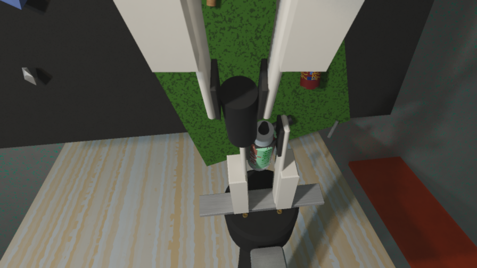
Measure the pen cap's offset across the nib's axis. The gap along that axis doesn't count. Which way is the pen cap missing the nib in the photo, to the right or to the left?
It's missing it to the left.

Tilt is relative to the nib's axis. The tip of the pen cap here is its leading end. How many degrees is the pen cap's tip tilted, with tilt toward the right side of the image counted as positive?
2°

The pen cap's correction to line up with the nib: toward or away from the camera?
Away

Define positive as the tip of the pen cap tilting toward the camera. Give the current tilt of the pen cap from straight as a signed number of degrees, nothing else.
2

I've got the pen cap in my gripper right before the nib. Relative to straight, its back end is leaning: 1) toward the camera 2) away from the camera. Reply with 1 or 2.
2
